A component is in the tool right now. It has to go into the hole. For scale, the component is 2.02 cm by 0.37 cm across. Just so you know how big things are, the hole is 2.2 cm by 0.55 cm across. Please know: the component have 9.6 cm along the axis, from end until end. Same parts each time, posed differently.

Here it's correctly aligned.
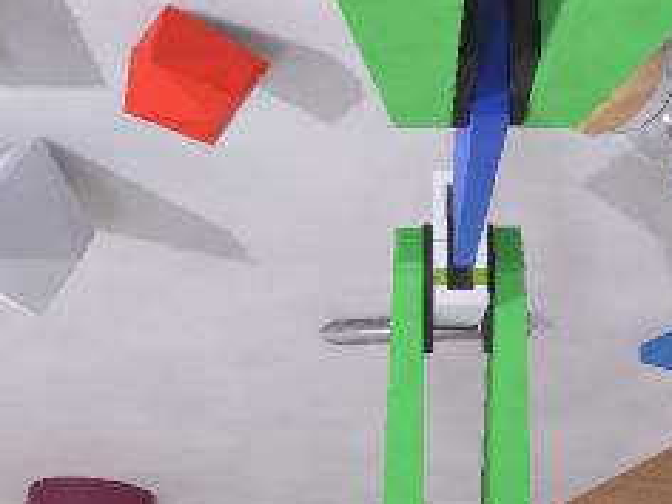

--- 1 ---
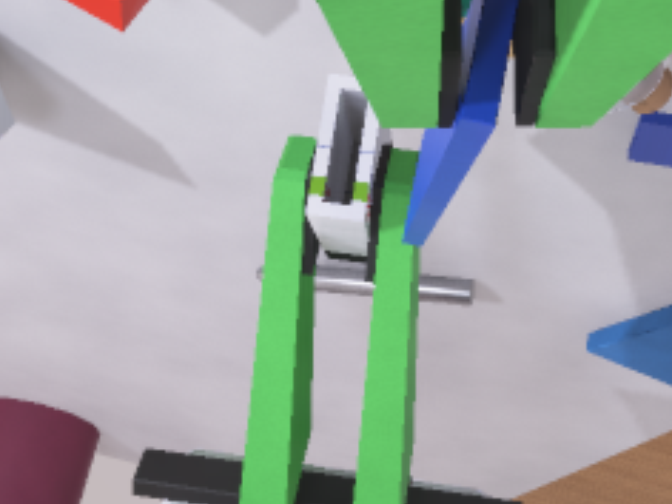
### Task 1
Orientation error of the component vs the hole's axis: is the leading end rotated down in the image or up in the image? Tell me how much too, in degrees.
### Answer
3° up

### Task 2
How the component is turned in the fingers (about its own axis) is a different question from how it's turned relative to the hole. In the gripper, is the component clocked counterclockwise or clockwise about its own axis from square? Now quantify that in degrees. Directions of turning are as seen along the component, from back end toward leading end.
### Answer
11° clockwise

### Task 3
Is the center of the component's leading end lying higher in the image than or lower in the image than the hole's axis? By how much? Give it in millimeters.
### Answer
8.9 mm lower

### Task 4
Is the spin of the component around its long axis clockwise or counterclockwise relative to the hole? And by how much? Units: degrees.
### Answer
3° clockwise

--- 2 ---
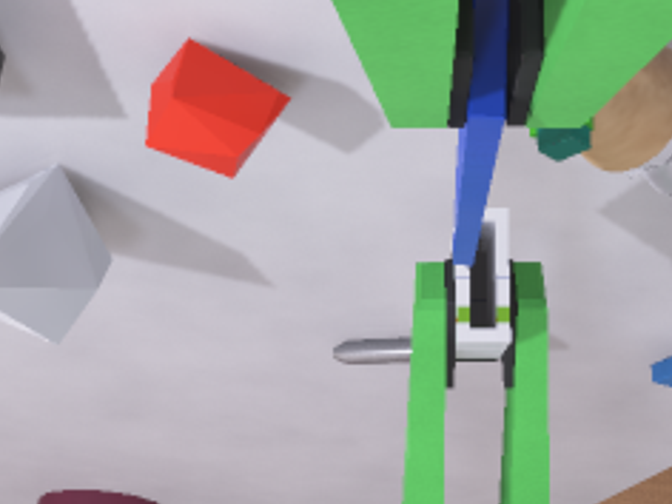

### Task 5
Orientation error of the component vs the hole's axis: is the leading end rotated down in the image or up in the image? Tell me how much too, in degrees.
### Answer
0°

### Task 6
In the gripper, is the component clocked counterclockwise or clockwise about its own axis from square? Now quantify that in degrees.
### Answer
3° clockwise

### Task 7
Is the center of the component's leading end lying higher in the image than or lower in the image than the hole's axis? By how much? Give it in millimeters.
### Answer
7.4 mm higher

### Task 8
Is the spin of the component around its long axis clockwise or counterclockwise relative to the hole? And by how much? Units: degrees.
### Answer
3° clockwise

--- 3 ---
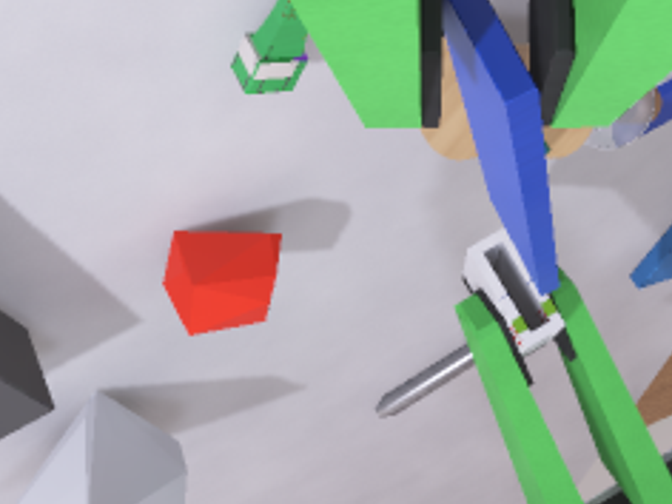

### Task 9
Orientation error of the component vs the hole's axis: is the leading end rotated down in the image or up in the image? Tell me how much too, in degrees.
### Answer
4° down

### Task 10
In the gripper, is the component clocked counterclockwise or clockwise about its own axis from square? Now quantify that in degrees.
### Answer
25° counterclockwise

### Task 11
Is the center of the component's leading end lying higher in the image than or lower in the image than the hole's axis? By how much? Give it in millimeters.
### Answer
2.1 mm lower

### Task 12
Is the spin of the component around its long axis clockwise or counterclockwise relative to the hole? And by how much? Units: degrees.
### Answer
5° clockwise

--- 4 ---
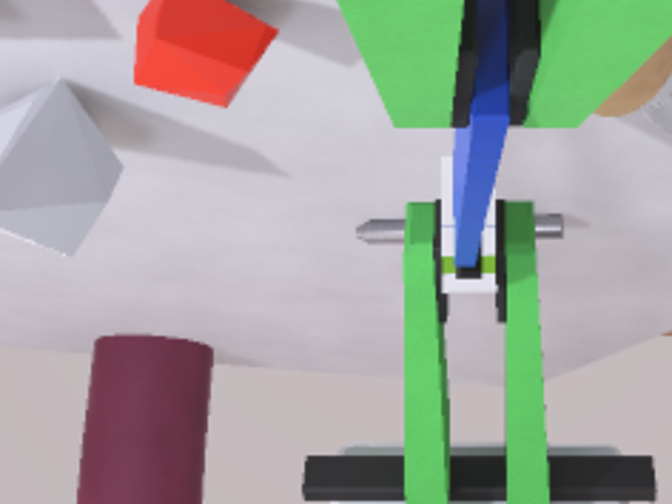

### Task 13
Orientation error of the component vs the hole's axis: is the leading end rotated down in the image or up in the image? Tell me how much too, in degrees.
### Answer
10° down

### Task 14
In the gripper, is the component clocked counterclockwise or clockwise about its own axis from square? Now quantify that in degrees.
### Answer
0°

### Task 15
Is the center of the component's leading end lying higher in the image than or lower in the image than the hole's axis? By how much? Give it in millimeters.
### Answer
1.8 mm higher

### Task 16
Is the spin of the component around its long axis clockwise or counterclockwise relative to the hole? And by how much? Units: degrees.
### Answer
0°

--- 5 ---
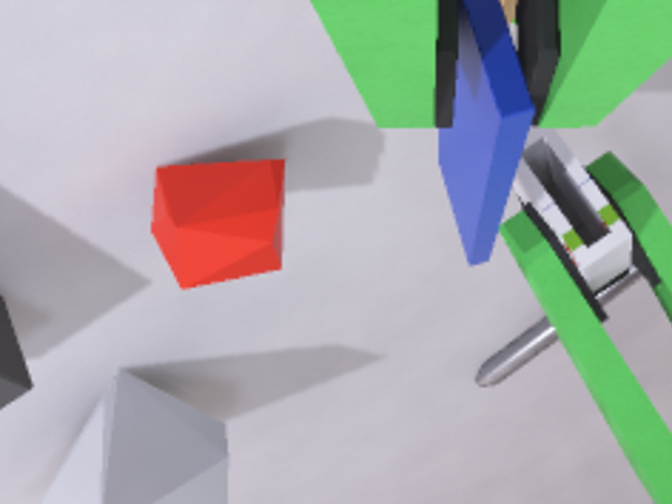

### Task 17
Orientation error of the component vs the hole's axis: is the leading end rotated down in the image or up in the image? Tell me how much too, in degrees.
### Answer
1° down

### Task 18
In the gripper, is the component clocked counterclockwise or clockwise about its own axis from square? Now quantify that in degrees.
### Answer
16° counterclockwise

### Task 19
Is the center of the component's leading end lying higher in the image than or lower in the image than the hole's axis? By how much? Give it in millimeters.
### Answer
4.1 mm lower

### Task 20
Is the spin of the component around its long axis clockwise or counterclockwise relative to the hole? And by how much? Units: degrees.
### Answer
17° clockwise

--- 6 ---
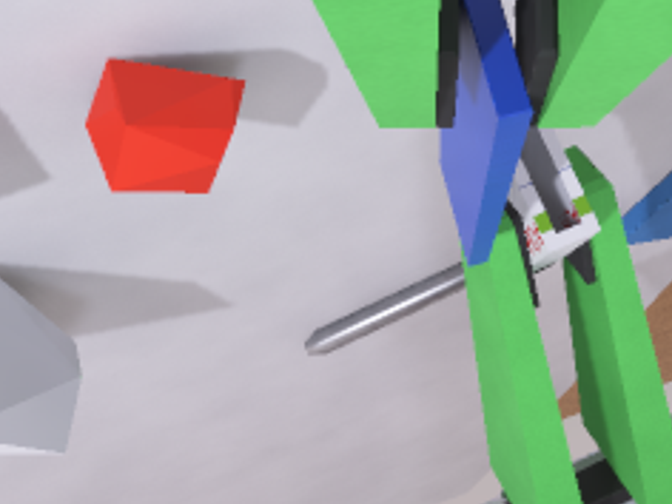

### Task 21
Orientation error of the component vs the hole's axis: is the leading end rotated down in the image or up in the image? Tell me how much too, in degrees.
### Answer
1° down

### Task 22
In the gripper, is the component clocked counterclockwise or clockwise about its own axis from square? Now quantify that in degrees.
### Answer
14° counterclockwise

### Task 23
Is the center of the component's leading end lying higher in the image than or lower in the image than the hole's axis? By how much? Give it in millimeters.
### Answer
7.4 mm lower

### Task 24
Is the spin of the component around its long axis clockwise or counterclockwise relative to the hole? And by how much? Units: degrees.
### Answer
9° clockwise

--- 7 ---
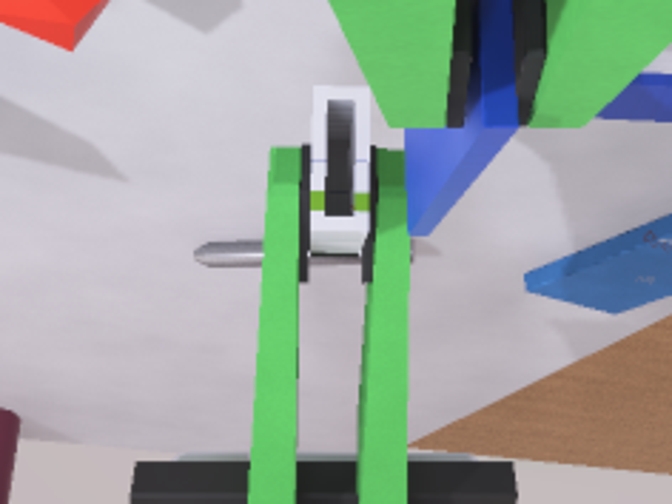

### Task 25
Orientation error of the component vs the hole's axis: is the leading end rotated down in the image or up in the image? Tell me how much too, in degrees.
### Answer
0°

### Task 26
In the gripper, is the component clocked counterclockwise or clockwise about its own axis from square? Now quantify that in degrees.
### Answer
2° counterclockwise

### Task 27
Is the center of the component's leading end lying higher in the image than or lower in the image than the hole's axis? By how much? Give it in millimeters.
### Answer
4.8 mm lower

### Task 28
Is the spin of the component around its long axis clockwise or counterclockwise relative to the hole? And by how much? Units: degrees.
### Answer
2° counterclockwise
